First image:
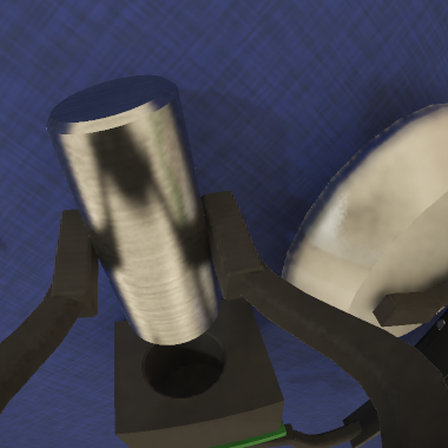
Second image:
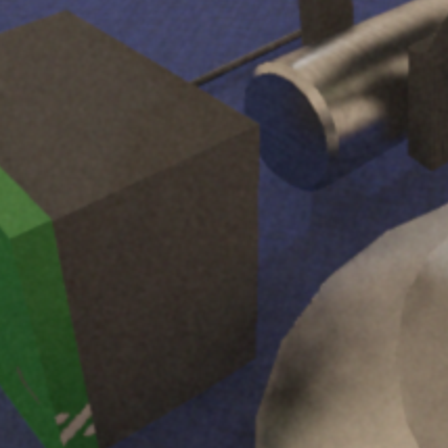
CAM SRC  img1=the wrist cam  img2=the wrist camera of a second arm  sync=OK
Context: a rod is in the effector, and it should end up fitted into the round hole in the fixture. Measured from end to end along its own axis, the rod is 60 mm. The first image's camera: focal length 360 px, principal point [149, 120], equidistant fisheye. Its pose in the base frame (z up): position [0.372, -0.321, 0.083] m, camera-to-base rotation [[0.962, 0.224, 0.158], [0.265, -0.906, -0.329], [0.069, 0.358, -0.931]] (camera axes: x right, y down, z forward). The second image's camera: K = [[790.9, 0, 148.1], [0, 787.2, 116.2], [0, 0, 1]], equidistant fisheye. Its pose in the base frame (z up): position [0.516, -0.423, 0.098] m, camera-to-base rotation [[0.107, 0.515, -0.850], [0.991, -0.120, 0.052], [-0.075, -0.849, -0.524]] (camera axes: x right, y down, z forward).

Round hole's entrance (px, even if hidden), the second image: [153, 177]
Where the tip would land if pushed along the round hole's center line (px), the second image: [161, 190]

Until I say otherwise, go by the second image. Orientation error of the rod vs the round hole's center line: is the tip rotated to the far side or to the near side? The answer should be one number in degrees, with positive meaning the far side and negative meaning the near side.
0

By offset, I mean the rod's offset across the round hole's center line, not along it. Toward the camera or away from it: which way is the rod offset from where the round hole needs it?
Toward

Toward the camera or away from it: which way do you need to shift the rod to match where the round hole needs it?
Away
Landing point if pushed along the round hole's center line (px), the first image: [189, 356]
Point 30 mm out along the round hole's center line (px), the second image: [289, 112]
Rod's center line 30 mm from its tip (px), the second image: [392, 76]
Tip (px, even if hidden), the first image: [174, 309]
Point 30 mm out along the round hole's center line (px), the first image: [163, 307]
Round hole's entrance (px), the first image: [183, 361]
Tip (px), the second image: [283, 130]
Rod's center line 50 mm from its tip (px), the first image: [122, 144]

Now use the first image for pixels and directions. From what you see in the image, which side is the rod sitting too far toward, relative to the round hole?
The right

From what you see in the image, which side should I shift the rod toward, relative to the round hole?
The left

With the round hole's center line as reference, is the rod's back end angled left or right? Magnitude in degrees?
0°
